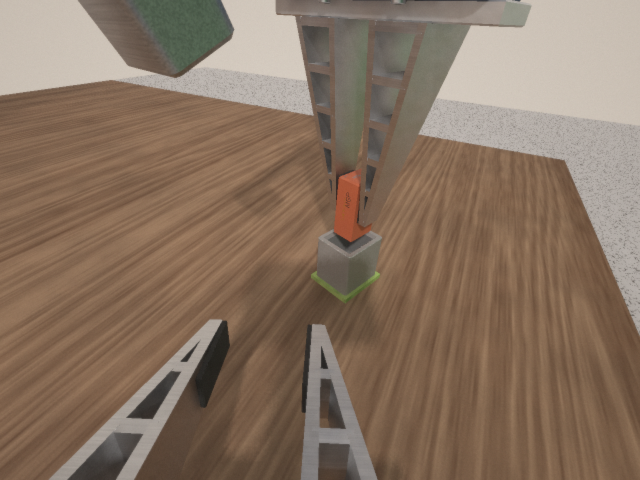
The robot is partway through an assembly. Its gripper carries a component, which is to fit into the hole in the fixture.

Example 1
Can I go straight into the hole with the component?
Yes. It's lined up and straight, so push it straight in.
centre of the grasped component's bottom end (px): (352, 232)
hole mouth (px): (350, 237)
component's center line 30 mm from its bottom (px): (358, 185)
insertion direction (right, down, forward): [-0.04, 0.81, 0.59]
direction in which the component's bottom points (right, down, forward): [-0.05, 0.81, 0.59]

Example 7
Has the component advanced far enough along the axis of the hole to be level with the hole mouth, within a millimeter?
no
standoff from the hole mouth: 2.8 mm
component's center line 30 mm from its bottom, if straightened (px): (358, 185)
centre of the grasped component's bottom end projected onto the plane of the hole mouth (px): (351, 236)
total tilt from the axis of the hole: 0.6°
